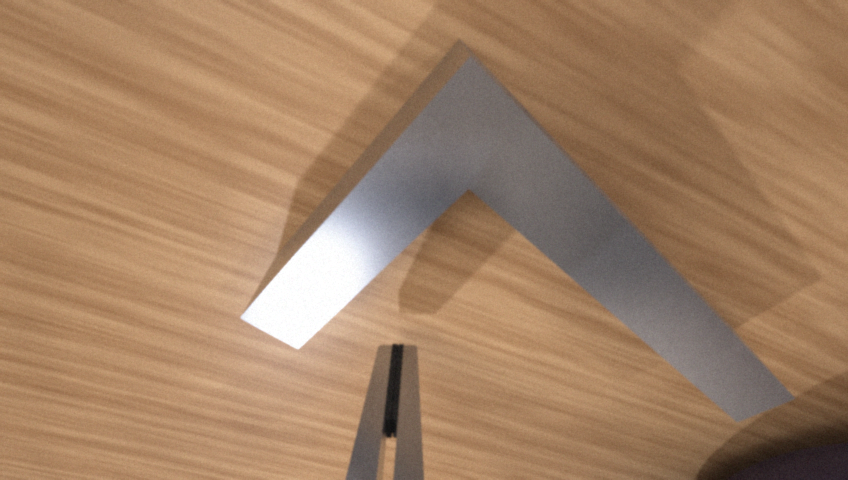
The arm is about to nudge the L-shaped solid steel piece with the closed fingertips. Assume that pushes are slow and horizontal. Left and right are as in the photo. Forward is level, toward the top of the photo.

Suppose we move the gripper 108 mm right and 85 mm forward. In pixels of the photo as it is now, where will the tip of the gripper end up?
[808, 136]

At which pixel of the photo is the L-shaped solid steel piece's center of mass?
[537, 252]

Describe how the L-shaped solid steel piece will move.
It slides, and turns counterclockwise by about 25° (seen from above).

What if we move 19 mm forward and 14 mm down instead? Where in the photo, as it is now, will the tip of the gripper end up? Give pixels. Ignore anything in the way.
[399, 292]
